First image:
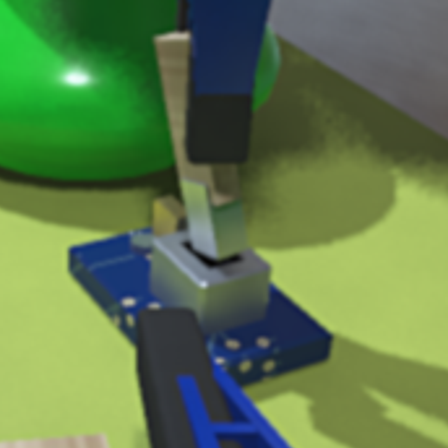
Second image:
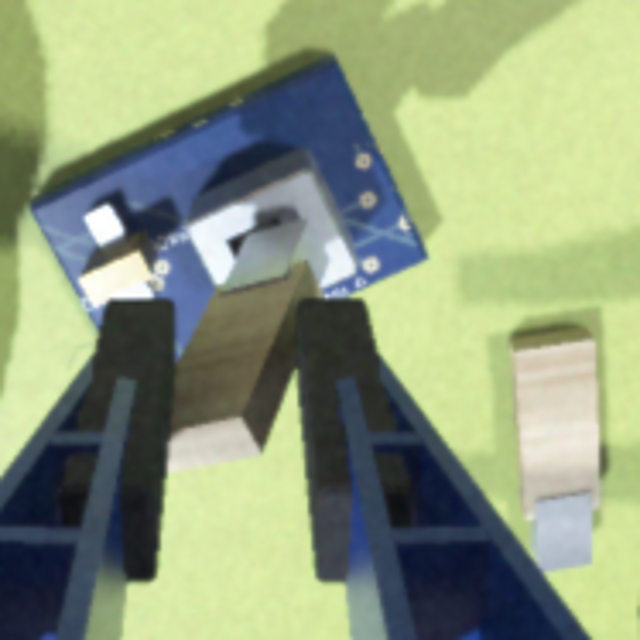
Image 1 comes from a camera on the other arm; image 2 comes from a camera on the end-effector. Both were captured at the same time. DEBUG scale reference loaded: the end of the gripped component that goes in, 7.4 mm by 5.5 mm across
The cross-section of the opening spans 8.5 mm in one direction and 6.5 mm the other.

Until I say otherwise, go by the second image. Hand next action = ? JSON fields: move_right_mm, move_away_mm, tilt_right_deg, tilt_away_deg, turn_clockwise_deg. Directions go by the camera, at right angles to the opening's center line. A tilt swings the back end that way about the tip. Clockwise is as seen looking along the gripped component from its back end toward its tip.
{"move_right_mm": -1.9, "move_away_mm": 0.9, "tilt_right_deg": 15, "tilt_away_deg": -13, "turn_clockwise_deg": -2}
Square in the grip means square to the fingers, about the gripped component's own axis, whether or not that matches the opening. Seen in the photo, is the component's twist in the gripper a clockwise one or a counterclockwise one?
It's a counterclockwise twist.
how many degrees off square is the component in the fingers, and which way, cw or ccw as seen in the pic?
26° ccw
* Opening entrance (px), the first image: (211, 251)
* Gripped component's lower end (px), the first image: (220, 249)
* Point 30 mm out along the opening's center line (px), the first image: (231, 71)
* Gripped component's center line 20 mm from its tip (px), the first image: (198, 124)
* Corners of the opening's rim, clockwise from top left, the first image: (179, 243), (214, 234), (244, 260), (208, 269)
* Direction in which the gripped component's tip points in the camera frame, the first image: [0.21, 0.95, 0.25]
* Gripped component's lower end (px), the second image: (290, 245)
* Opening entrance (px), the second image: (272, 249)
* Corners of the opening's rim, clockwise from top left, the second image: (224, 240), (295, 207), (320, 259), (250, 291)
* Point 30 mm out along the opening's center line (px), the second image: (274, 365)
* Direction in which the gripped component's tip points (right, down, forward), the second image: [0.27, -0.47, 0.84]
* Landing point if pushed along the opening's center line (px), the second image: (289, 240)
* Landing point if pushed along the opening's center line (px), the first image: (219, 258)
